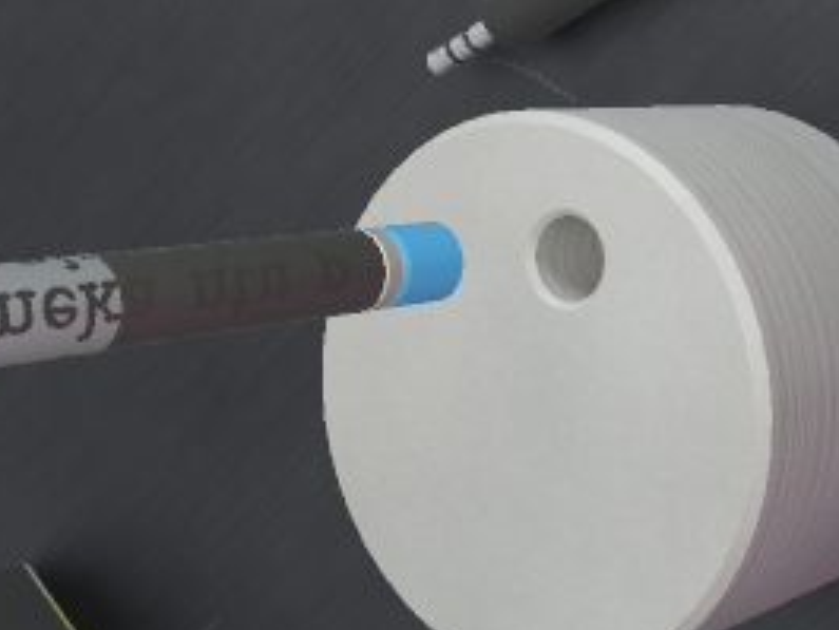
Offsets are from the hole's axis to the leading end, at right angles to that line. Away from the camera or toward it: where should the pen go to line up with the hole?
Away from it

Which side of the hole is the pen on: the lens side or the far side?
the lens side

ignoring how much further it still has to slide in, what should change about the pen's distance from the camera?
make it farther

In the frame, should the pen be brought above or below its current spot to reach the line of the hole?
Below

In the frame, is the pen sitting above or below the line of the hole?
Above
